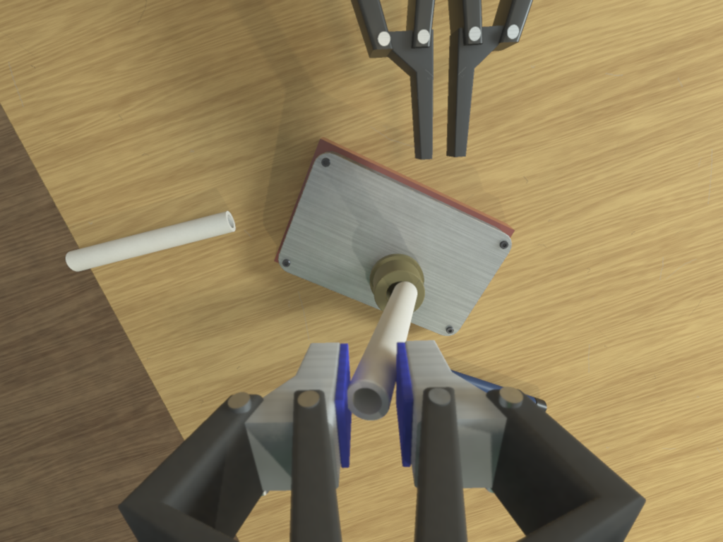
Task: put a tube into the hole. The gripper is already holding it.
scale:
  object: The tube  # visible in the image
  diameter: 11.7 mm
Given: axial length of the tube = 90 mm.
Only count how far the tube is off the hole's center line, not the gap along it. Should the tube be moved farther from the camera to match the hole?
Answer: Yes

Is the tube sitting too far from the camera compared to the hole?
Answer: No

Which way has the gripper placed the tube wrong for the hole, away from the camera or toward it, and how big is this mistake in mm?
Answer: Toward the camera, 1.3 mm.

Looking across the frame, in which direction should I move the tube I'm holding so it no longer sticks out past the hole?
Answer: To the left.

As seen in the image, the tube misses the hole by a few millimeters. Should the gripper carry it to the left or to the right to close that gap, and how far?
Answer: To the left, 3.0 mm

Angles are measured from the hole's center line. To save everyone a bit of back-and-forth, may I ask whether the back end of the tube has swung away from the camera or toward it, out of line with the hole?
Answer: Toward

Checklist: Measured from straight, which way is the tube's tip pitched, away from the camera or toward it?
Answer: The tip is pitched 10.2° away from the camera.

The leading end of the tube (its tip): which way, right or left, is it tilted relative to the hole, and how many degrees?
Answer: Right, 10.3°

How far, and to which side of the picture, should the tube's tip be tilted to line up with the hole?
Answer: 10.3° to the left
